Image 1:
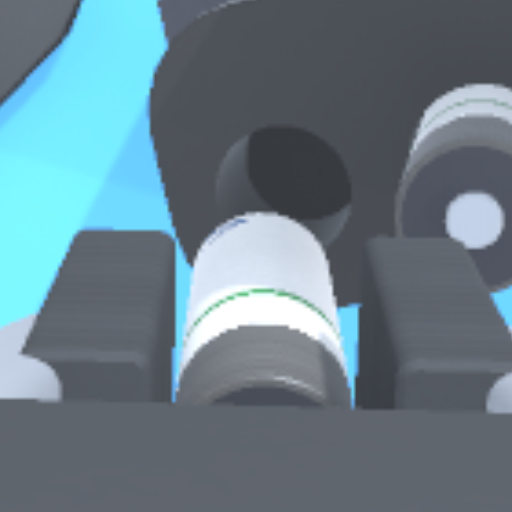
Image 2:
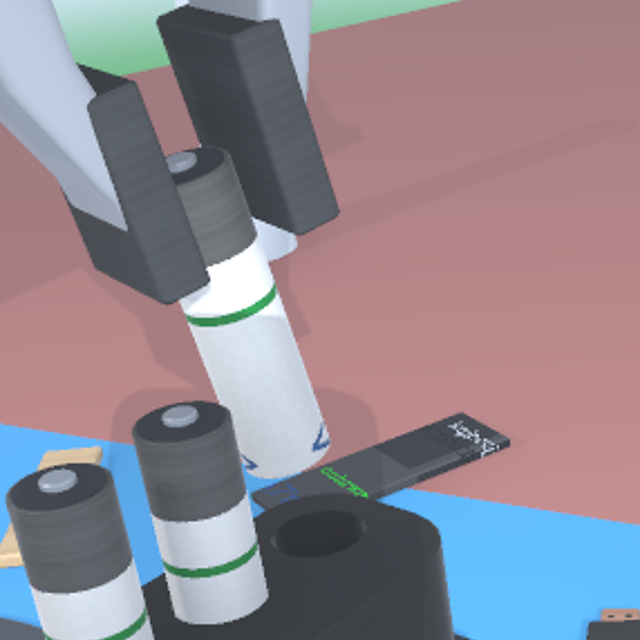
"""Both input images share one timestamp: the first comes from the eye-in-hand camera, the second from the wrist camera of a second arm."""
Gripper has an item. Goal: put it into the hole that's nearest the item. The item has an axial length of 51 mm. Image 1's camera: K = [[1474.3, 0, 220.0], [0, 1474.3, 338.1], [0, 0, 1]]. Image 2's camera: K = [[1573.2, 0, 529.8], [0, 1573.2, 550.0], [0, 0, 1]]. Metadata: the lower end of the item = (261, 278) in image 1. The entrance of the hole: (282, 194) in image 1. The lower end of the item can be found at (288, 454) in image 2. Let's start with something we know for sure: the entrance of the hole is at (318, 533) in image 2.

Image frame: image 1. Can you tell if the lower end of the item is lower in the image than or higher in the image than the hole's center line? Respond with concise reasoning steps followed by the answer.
Tip at (261, 278), hole at (282, 194)
Gap along the axis ≈ 12.0 mm
Pushed straight in, it lands at (278, 250)
Its miss has a component of 56.5 px toward the bottom of the picture
Scale that way ≈ 8.76 px/mm
Offset = 56.5 / 8.76 = 6.4 mm
Answer: lower
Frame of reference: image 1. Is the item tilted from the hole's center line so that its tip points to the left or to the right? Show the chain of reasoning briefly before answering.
Tip at (261, 278)
30 mm back along its center line: (262, 376)
If it were straight, that would be at (205, 371)
The difference has a component of 56.8 px to the right
At about 11.55 px/mm, that's 56.8 / 11.55 = 4.9 mm
Its tail end leans asin(4.9 / 30) = 9° that way, so its tip points to the left
Answer: left
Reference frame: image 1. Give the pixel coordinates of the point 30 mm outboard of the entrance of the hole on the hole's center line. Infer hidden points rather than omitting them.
(235, 262)
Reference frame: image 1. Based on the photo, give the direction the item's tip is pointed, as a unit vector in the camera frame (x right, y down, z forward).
[0.02, -0.32, 0.95]
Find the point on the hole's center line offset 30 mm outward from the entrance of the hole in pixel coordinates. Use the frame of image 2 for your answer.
(288, 363)
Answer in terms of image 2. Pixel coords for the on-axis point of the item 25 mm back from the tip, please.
(237, 319)
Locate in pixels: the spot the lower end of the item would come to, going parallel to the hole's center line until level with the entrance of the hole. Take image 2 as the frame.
(300, 519)
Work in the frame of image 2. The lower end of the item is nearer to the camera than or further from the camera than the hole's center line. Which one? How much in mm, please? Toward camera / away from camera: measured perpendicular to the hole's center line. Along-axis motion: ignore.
5.9 mm further
